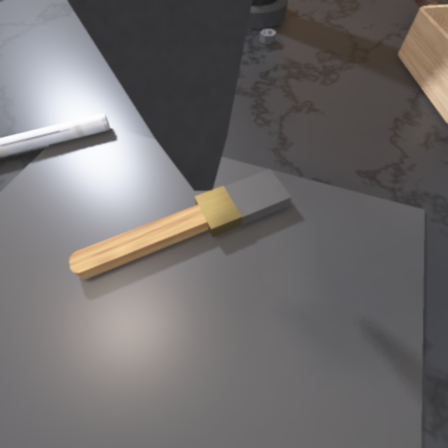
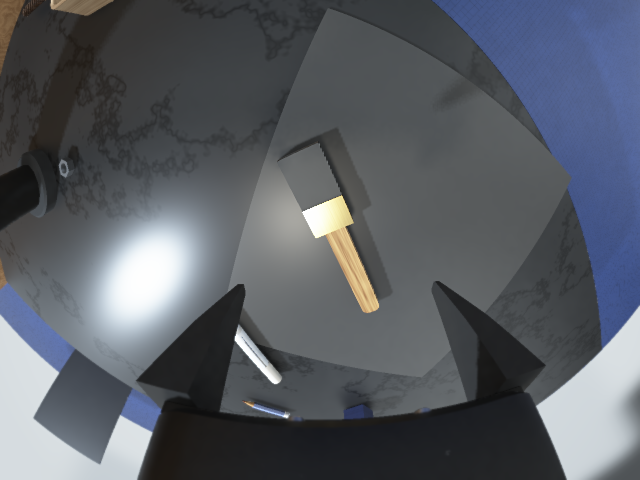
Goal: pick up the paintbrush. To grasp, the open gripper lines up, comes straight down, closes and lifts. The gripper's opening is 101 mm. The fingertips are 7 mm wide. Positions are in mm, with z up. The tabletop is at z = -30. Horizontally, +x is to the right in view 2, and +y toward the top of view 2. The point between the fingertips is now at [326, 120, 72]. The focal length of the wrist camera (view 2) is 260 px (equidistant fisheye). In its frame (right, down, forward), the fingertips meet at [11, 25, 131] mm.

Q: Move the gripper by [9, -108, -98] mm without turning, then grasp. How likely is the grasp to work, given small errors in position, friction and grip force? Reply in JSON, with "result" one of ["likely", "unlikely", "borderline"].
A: {"result": "unlikely"}

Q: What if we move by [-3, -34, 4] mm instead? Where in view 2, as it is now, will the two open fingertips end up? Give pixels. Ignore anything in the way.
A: [248, 335] and [416, 332]

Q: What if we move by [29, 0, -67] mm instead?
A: [305, 231] and [435, 231]
